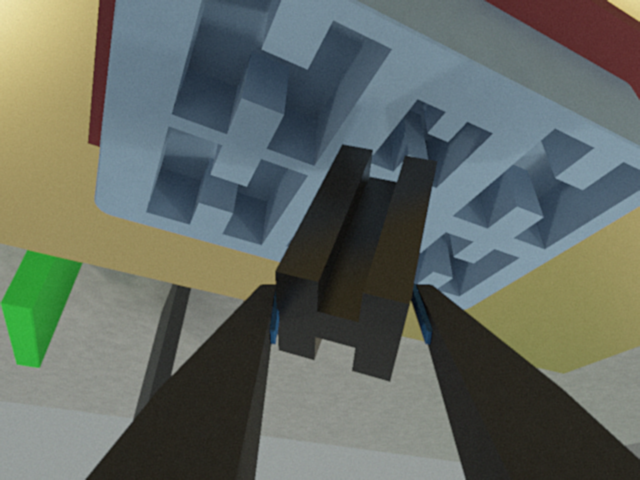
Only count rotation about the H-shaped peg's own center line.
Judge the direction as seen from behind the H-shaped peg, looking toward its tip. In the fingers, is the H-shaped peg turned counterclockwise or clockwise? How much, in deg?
Clockwise, 2°
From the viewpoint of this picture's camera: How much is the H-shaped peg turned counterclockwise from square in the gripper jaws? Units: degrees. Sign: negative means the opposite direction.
-2
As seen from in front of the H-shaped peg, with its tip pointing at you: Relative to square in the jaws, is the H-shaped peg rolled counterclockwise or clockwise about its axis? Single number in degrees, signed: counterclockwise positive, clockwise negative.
2
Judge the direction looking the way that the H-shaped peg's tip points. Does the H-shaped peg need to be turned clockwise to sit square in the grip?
No
